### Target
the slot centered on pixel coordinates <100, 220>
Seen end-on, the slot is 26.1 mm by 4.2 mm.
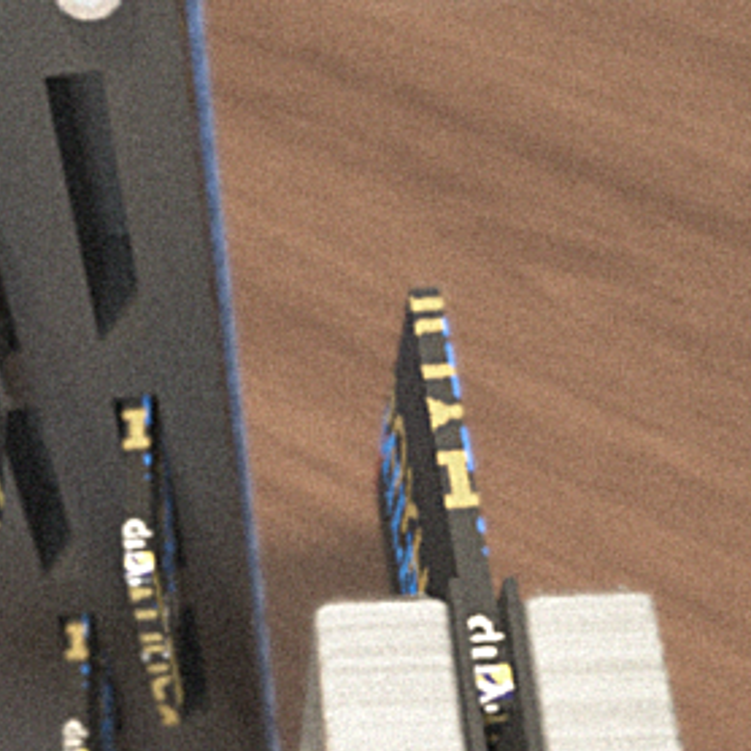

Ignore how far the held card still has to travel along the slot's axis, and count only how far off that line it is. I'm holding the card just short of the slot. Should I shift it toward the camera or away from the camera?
I should shift it toward the camera.

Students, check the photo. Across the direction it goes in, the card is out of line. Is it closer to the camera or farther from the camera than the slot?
Farther

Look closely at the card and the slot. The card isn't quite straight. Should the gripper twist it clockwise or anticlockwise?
anticlockwise

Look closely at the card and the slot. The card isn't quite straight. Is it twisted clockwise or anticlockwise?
clockwise

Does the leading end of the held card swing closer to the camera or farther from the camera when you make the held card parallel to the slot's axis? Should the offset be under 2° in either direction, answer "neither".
farther

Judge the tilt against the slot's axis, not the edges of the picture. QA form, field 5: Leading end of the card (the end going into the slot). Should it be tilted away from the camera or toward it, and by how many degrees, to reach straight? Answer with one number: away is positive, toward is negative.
7.0°

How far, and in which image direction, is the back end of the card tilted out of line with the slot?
3.0° to the right
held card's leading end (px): (402, 390)
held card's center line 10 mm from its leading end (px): (421, 504)
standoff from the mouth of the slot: 14.0 mm
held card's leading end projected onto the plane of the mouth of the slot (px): (386, 256)
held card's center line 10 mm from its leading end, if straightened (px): (415, 495)
